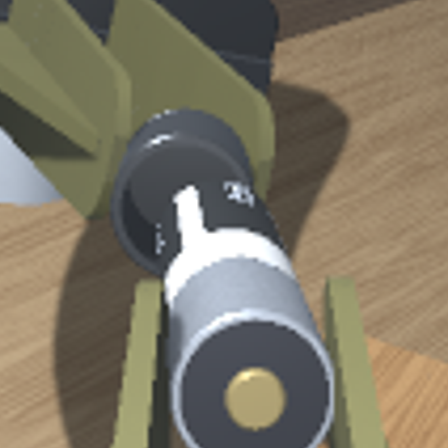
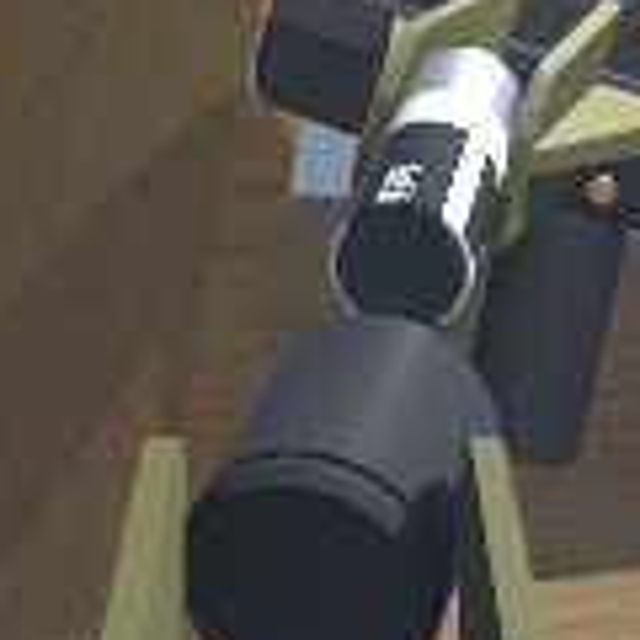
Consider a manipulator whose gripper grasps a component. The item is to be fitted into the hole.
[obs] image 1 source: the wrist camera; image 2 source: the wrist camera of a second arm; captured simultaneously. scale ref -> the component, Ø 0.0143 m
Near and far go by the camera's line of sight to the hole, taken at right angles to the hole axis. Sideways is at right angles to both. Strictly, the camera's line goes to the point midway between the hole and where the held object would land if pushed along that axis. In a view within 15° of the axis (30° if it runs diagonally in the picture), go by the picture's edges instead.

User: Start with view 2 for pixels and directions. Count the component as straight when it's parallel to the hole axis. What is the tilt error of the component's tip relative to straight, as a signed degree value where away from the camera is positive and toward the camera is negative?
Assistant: -2°
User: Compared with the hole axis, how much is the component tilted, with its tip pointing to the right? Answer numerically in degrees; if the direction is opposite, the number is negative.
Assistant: 3
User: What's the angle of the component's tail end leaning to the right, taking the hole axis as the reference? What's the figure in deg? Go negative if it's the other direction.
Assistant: -3
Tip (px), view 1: (216, 238)
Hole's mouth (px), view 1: (183, 207)
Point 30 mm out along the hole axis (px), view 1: (180, 263)
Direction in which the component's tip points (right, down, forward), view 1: [-0.06, 0.00, 1.00]
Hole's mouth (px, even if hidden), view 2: (382, 419)
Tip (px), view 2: (399, 268)
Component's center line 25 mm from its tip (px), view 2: (435, 174)
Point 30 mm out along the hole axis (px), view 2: (450, 268)
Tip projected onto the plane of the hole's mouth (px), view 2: (338, 389)
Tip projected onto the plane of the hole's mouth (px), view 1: (214, 197)
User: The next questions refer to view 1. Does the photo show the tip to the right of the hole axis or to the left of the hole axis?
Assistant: Right
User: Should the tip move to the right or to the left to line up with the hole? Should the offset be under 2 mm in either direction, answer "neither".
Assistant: Left
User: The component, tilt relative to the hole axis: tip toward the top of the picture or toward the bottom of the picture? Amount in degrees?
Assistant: 2° up
